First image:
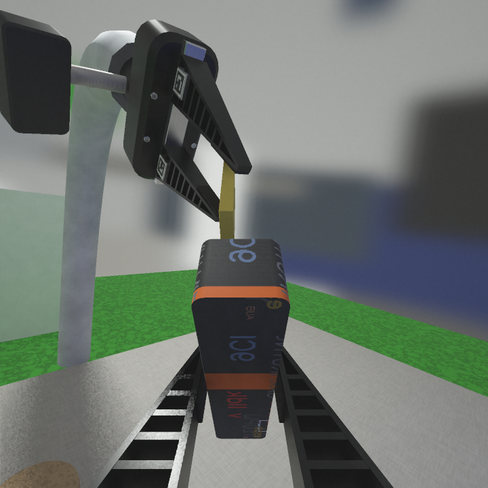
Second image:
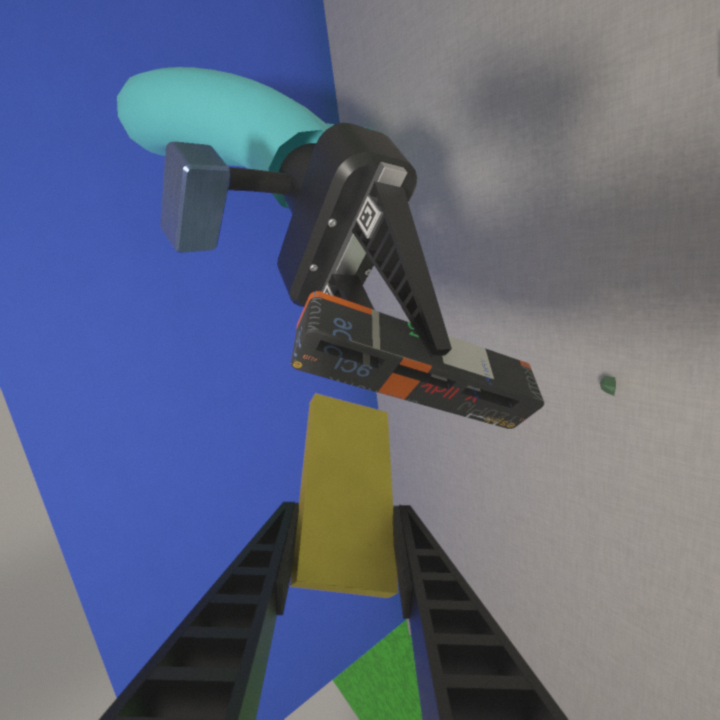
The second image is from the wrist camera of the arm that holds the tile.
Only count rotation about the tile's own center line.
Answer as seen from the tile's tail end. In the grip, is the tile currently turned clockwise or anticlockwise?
Clockwise
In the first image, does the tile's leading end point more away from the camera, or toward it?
Toward
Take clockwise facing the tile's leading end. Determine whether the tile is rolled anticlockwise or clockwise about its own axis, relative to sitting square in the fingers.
Anticlockwise
